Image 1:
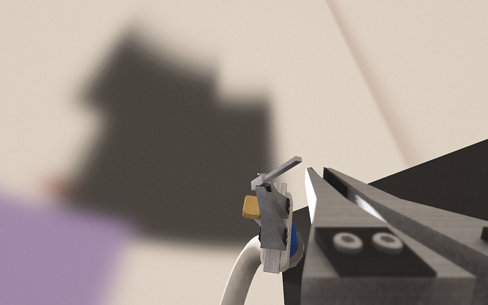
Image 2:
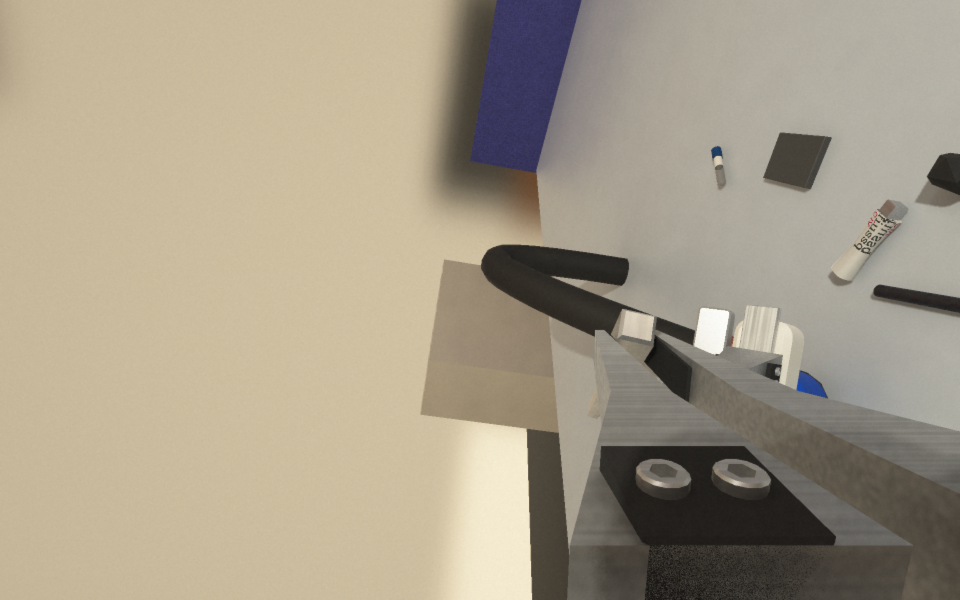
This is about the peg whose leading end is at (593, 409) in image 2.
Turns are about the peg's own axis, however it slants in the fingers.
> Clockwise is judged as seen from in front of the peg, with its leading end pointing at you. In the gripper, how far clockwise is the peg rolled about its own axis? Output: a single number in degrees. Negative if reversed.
-15
